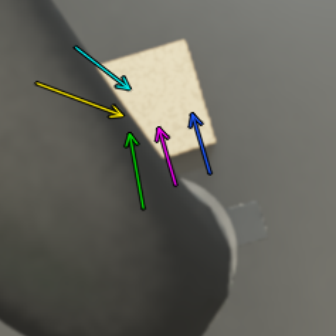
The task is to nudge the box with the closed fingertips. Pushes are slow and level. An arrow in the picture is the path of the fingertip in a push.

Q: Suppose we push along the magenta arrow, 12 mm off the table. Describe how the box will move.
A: It slides along with almost no turn.
